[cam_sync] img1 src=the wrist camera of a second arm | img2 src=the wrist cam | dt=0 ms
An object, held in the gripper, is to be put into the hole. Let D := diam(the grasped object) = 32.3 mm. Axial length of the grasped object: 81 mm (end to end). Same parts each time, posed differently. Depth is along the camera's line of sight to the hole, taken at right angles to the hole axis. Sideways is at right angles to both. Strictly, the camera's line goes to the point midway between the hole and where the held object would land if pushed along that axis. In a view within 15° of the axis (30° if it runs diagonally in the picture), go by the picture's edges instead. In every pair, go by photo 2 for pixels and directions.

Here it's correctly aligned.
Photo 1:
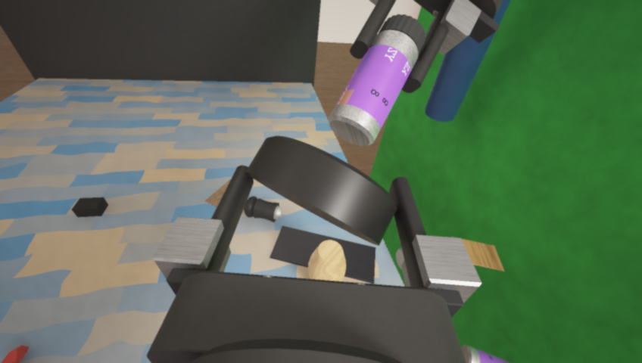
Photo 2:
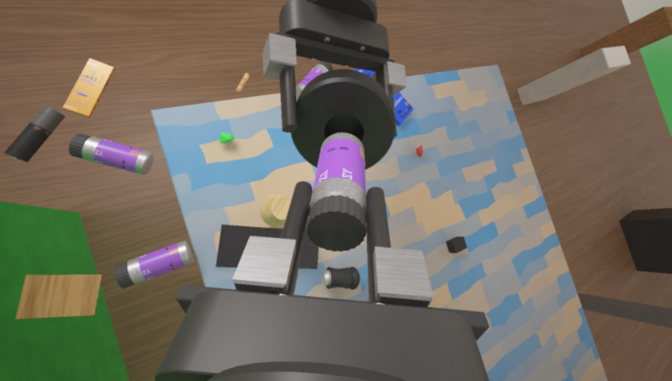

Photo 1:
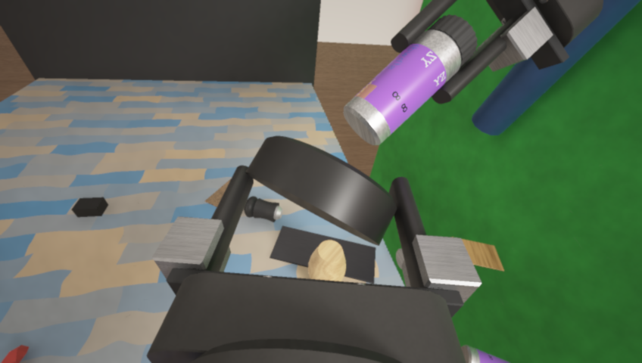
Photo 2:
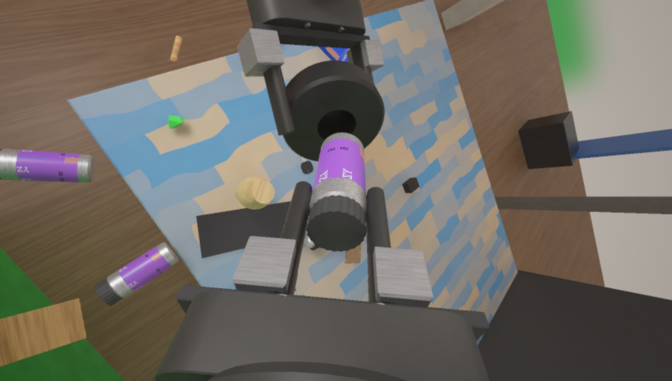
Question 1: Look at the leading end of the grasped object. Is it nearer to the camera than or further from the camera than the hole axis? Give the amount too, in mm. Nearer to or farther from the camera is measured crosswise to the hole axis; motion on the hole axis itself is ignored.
Nearer, 5 mm

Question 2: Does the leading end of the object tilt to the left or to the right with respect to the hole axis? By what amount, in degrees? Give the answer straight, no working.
Right, 11 degrees
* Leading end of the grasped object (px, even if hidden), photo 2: (342, 151)
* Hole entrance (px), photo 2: (336, 126)

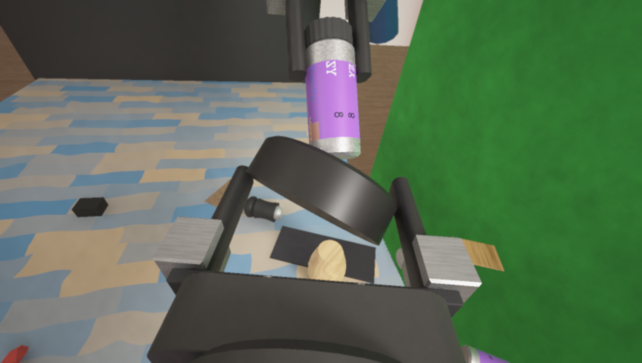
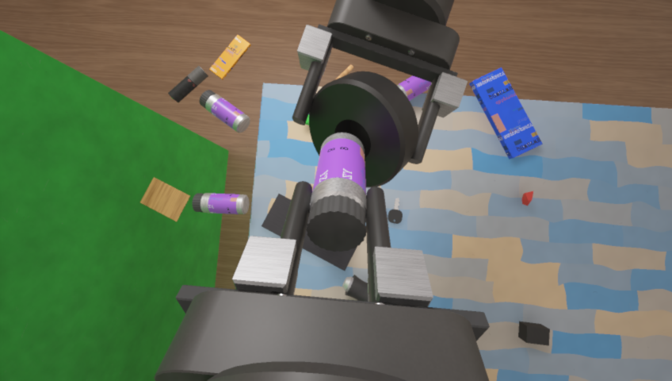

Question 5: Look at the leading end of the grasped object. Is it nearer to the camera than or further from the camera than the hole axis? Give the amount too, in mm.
Further, 3 mm

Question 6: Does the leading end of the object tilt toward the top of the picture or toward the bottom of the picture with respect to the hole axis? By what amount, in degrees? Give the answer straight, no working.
Up, 23 degrees
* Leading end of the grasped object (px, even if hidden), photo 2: (342, 151)
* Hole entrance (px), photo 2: (351, 140)
